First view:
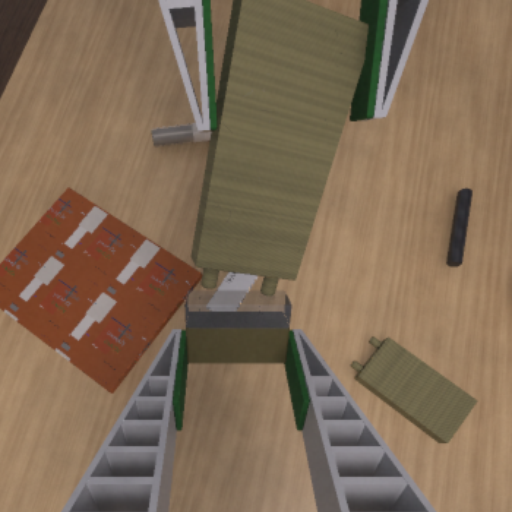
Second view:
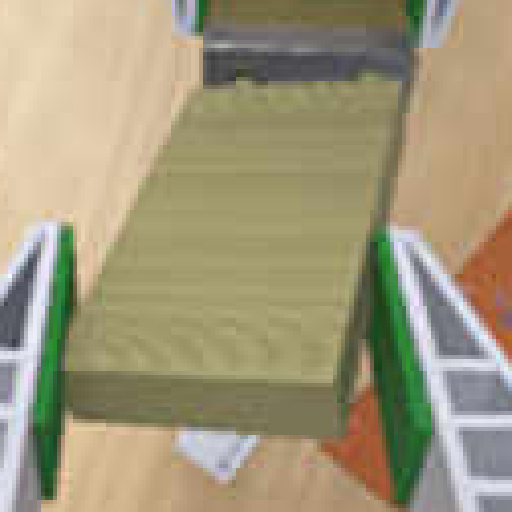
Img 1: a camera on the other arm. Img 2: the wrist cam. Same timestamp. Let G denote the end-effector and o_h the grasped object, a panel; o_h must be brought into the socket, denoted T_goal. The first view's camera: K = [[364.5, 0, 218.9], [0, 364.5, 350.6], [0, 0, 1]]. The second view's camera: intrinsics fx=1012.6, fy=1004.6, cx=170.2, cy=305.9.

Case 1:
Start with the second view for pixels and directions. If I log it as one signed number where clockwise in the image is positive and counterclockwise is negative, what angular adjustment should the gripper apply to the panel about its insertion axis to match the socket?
13°

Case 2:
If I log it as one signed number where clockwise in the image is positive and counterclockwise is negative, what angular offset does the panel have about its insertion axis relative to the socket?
-13°

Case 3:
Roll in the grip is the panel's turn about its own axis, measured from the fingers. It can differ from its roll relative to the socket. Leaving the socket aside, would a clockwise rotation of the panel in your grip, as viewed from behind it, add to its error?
No

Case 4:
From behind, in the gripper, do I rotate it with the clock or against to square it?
with

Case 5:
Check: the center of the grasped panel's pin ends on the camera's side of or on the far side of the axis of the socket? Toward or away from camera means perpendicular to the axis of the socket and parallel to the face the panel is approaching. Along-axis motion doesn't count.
Camera's side

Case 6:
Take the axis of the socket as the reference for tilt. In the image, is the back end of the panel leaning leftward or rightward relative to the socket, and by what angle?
Leftward, 11°

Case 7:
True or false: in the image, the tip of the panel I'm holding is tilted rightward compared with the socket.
True
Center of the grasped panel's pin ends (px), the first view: (238, 290)
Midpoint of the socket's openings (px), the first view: (237, 297)
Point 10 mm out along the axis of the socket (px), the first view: (238, 270)
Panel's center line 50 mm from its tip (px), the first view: (276, 130)
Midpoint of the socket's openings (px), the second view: (305, 89)
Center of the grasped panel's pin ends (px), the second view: (306, 86)
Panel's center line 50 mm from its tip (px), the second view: (243, 264)
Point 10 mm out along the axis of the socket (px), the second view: (306, 118)
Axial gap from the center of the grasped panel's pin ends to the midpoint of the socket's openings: 4 mm
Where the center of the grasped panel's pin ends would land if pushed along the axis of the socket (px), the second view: (306, 76)
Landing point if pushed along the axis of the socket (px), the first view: (238, 299)

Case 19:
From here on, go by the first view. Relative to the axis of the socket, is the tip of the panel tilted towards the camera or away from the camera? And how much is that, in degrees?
Towards, 1 degree
